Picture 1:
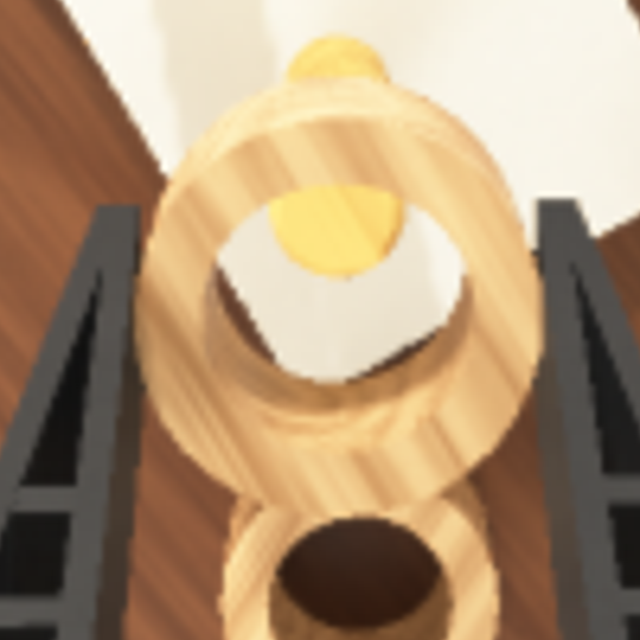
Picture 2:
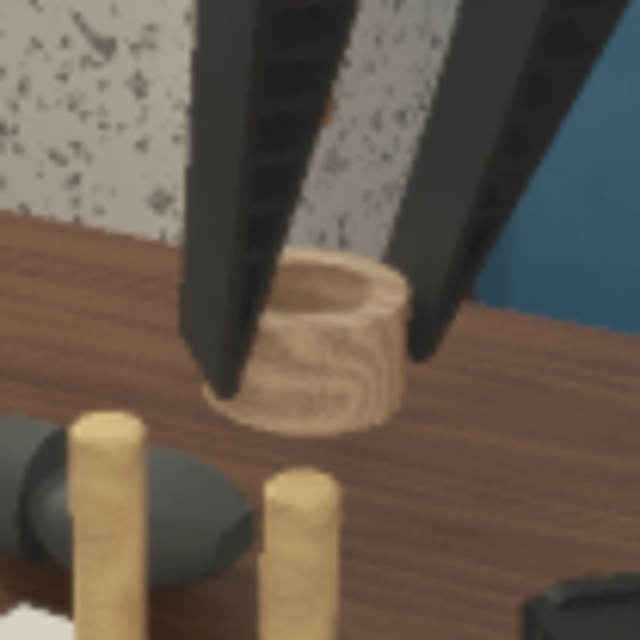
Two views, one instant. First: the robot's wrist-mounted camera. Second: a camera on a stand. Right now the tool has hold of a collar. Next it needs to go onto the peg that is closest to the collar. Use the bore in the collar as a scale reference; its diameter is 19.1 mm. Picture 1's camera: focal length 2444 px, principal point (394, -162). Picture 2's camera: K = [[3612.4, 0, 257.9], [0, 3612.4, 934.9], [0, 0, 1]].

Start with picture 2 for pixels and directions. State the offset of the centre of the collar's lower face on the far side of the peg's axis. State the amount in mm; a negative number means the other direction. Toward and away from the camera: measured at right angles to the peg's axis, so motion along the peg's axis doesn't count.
0.0
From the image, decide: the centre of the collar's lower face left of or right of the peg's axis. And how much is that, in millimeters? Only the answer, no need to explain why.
0.0 mm
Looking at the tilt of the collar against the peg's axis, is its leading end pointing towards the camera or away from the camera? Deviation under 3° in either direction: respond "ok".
ok
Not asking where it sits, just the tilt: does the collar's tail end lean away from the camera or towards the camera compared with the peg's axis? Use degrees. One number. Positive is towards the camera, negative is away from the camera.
0.0
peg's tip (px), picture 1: (337, 214)
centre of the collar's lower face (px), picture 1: (338, 258)
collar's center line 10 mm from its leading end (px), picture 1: (338, 294)
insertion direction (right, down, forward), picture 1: [-0.03, -0.09, 1.00]
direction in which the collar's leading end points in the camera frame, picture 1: [-0.03, -0.09, 1.00]
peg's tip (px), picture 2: (303, 484)
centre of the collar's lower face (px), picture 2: (305, 394)
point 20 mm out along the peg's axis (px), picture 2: (306, 356)
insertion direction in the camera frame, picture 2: [-0.02, 0.84, 0.54]
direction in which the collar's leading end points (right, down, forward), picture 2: [-0.02, 0.84, 0.54]
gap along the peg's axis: 14.2 mm
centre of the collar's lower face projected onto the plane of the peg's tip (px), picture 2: (303, 484)
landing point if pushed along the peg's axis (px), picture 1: (337, 214)
